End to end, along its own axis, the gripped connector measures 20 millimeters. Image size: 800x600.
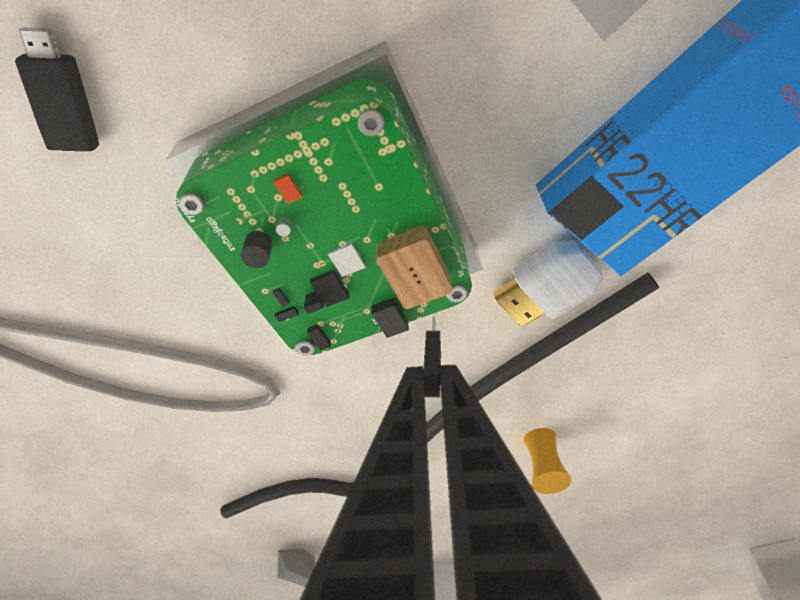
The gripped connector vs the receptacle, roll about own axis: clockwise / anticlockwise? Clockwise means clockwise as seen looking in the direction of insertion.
Clockwise
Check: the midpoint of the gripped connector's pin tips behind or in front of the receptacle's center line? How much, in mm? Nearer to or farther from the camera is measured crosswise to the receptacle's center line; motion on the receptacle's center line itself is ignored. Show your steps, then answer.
Leading end at (434, 324), receptacle at (415, 276)
Gap along the axis ≈ 17.1 mm
Pushed straight in, it lands at (430, 283)
Its miss has a component of 9.0 px away from the viewer
Scale that way ≈ 2.81 px/mm
Offset = 9.0 / 2.81 = 3.2 mm
So: Behind, 3.2 mm
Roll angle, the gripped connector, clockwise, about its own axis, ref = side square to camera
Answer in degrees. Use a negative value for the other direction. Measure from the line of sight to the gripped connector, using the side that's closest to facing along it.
-4
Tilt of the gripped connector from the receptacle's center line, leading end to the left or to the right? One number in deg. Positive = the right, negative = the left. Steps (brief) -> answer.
Leading end at (434, 324)
20 mm back along its center line: (431, 385)
If it were straight, that would be at (441, 382)
The difference has a component of 9.9 px to the left
At about 4.3 px/mm, that's 9.9 / 4.3 = 2.3 mm
Its back end leans asin(2.3 / 20) = 7° that way, so its leading end points to the right
So: 7
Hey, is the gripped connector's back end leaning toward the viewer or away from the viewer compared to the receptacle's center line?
Away
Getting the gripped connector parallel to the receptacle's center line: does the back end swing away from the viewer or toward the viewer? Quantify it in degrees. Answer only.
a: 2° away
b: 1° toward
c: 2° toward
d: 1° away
c
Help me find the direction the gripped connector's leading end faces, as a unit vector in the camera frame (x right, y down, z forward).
[0.08, -0.68, 0.73]
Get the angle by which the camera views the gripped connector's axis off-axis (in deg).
45°
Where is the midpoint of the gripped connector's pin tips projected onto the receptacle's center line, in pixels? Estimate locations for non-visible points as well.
(418, 316)
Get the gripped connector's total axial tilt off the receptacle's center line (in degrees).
7°
